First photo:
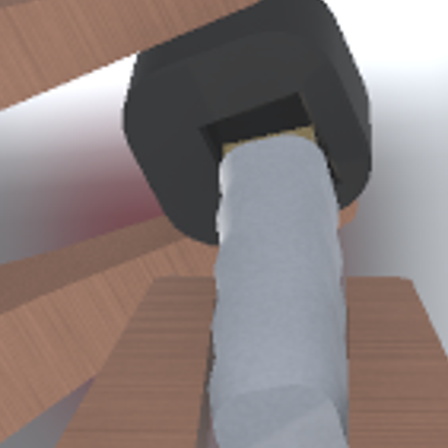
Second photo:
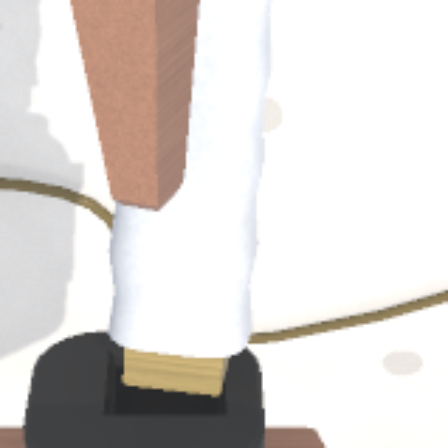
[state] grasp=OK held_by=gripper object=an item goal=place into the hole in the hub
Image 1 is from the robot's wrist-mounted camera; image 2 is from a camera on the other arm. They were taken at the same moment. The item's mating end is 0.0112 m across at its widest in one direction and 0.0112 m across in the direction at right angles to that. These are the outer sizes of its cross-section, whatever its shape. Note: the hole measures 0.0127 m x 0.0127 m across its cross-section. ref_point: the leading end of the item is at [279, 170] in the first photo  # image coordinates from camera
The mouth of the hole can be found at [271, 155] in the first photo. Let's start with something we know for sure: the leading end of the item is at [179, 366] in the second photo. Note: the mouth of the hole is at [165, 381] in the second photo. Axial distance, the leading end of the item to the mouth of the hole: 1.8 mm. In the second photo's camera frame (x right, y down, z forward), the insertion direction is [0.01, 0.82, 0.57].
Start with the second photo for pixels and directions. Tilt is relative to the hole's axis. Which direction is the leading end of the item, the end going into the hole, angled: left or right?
left
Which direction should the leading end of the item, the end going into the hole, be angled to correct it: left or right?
right
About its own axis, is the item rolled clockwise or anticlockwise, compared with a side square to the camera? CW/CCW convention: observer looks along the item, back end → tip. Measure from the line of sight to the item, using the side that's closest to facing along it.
clockwise
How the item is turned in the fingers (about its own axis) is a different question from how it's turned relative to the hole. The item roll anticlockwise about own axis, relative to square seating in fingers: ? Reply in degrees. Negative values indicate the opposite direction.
13
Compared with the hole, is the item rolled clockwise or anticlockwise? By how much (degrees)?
9 degrees clockwise
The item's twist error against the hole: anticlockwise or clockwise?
The twist error is clockwise.
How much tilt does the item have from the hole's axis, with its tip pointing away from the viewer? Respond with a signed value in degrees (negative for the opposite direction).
-1
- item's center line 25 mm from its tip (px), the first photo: [280, 286]
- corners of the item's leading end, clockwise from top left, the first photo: [227, 144], [310, 126], [329, 196], [248, 213]
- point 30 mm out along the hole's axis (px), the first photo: [261, 287]
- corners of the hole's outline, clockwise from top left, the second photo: [114, 352], [218, 352], [220, 412], [109, 412]
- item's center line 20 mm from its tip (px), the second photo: [185, 210]
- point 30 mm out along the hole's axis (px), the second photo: [162, 144]
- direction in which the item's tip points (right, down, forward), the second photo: [-0.03, 0.84, 0.55]
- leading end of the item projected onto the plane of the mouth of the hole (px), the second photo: [179, 379]
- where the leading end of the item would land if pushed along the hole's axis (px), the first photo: [279, 163]
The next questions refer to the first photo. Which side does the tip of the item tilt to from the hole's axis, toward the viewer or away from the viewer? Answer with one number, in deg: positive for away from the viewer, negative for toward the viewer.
-2
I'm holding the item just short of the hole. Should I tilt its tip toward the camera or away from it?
Away from the camera.
